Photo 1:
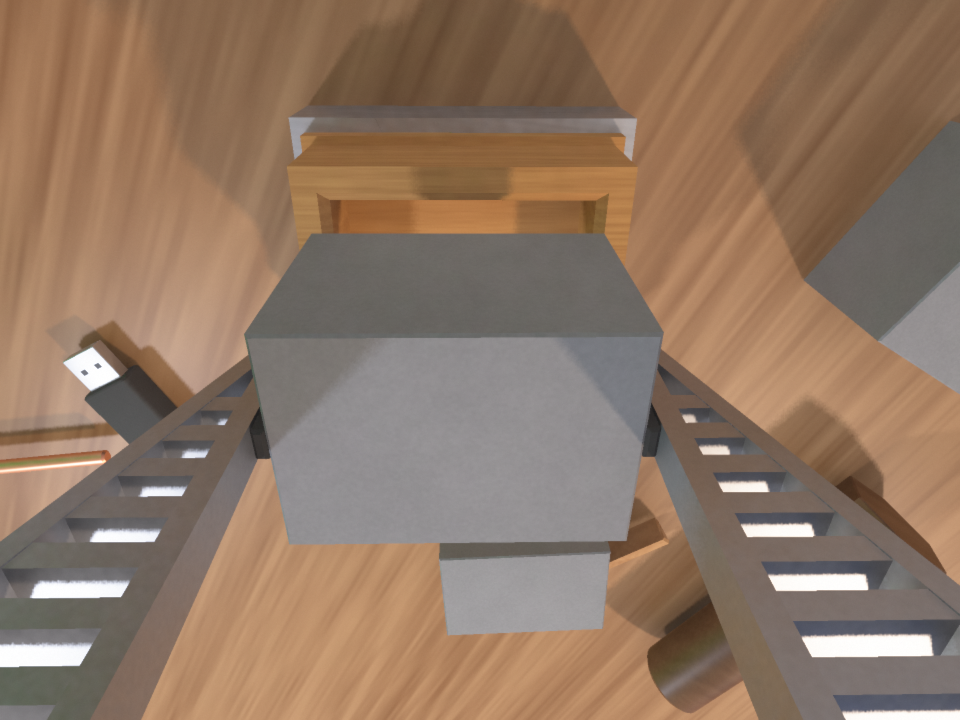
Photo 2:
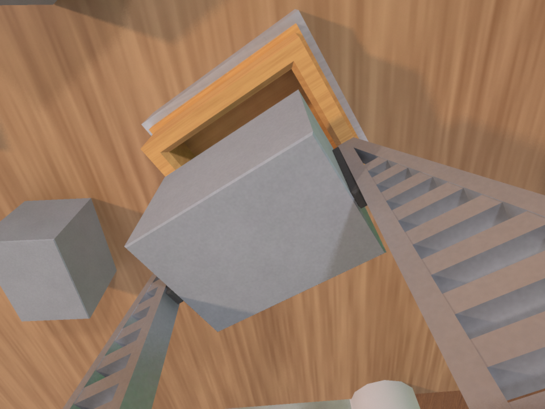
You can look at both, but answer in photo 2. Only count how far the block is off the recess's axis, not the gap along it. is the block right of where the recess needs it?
yes
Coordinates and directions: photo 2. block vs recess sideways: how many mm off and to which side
1.3 mm, right
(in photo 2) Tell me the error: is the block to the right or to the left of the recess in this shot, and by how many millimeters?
To the right, 1.3 millimeters
